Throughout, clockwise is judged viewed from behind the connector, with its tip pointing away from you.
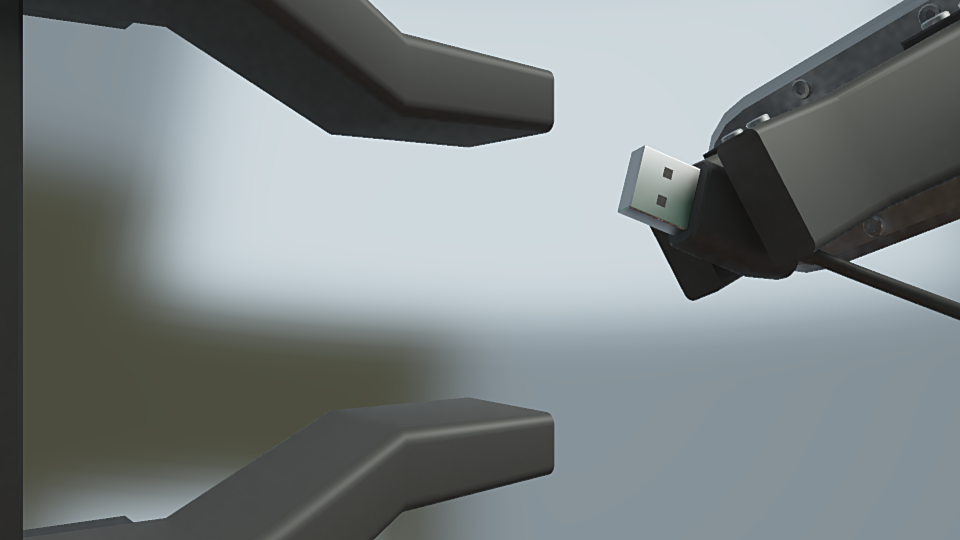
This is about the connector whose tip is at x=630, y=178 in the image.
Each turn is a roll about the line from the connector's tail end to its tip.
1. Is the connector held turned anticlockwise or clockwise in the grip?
anticlockwise

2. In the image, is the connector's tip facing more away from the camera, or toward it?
toward
